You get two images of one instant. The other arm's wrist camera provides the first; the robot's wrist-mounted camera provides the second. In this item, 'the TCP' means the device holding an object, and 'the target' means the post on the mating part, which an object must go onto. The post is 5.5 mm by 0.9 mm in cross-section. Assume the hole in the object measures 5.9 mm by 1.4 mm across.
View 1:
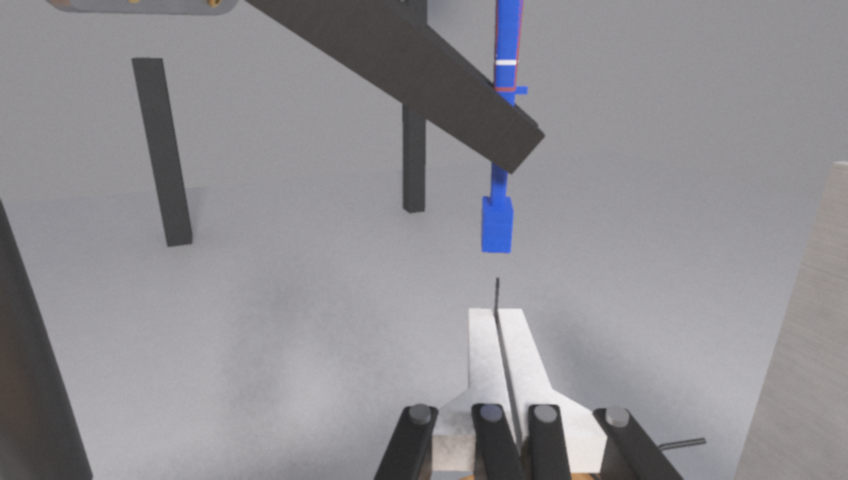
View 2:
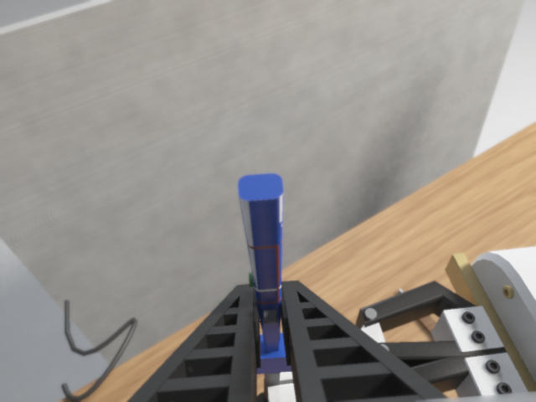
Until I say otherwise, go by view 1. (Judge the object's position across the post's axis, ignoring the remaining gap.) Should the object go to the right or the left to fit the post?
It should go to the right.
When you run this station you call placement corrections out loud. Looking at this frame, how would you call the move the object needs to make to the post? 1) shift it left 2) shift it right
2
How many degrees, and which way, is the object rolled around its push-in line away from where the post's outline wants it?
3.2° counterclockwise.
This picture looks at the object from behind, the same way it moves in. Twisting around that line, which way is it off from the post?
Counterclockwise.
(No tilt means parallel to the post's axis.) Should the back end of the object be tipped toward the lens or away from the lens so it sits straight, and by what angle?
Toward the lens, 3.4°
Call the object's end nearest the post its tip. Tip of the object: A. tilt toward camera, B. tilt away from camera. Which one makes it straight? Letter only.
B
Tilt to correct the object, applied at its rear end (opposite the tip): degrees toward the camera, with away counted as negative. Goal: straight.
3.4°
